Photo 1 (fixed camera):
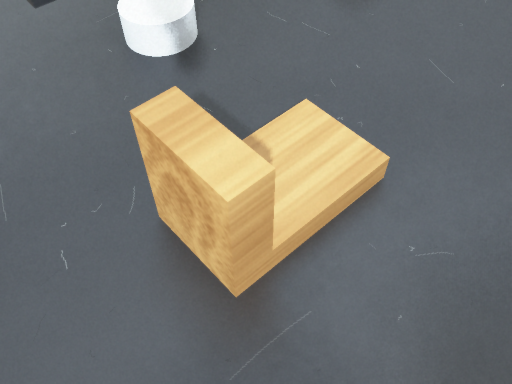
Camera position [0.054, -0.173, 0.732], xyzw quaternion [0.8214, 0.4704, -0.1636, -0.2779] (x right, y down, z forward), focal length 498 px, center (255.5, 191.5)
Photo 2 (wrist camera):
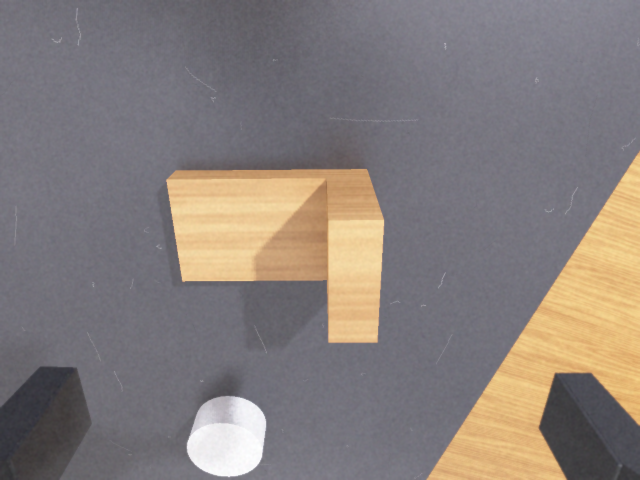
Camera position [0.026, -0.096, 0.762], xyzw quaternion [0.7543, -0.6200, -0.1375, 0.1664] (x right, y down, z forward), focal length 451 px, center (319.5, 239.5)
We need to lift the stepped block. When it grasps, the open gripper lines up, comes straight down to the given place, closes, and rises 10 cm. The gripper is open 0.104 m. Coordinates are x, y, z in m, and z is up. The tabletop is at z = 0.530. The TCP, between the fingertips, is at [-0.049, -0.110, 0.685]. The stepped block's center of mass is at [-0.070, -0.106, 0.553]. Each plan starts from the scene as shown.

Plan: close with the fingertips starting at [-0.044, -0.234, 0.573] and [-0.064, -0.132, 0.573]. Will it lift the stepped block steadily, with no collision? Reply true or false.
false

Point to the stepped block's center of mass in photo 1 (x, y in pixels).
[248, 186]

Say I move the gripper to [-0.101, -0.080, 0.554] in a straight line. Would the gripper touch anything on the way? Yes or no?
Yes

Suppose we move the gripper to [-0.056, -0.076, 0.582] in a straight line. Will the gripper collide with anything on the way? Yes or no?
Yes
